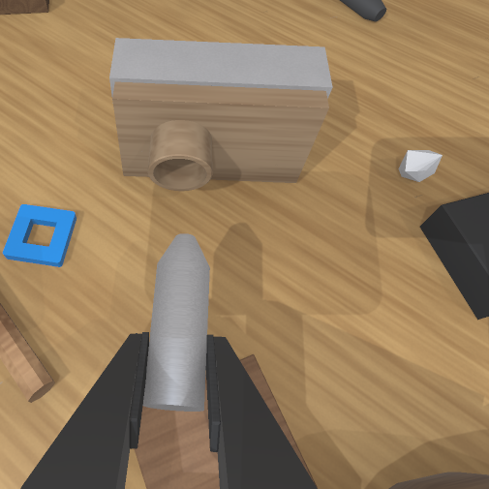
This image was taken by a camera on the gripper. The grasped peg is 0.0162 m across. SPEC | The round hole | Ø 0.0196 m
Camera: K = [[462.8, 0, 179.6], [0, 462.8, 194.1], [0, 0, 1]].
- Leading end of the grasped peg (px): (185, 237)
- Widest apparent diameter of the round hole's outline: 53 px
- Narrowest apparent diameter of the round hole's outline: 30 px
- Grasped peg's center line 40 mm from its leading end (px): (176, 371)
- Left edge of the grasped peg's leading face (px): (175, 237)
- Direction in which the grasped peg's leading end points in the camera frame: [0.07, -0.87, 0.49]
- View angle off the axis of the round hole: 55.9 degrees
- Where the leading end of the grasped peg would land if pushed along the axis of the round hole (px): (187, 162)
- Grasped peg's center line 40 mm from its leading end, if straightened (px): (181, 370)

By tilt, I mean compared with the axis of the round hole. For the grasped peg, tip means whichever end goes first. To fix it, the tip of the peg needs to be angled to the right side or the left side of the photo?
It needs to be angled to the left side.

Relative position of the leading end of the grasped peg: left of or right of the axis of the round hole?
Right

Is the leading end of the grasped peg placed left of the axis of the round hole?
No

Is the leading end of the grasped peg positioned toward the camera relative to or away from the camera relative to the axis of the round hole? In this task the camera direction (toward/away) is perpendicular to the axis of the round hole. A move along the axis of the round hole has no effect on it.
Toward

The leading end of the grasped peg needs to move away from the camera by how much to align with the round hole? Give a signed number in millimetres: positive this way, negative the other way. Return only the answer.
7.9

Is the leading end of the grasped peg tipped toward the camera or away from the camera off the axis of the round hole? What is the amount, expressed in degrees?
Toward, 2.1 degrees
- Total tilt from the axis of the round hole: 2.9 degrees
